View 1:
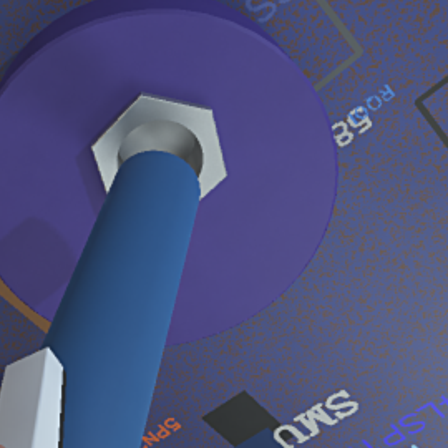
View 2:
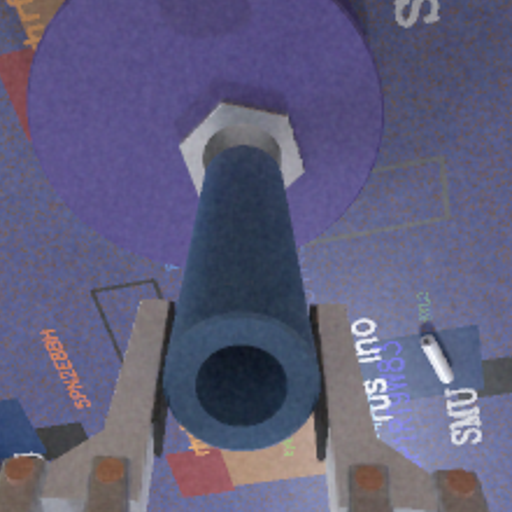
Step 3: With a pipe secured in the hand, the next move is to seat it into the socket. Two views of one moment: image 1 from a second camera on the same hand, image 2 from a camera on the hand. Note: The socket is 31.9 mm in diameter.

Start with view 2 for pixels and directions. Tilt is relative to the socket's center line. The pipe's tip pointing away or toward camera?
away
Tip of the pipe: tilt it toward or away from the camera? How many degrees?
Toward, 15°
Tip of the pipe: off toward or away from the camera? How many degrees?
Away, 15°
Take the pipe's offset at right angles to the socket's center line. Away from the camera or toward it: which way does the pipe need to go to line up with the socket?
away
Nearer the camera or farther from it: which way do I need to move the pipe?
Farther from it.
